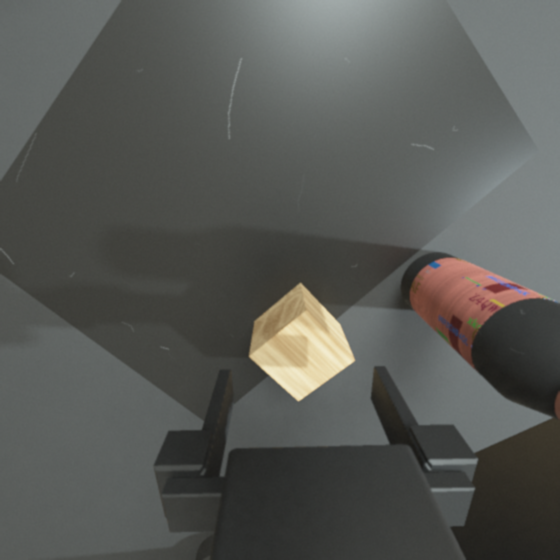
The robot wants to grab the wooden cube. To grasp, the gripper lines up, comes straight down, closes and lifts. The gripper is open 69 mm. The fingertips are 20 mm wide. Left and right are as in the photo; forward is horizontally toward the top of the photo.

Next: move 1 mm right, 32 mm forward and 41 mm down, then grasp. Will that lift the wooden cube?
No
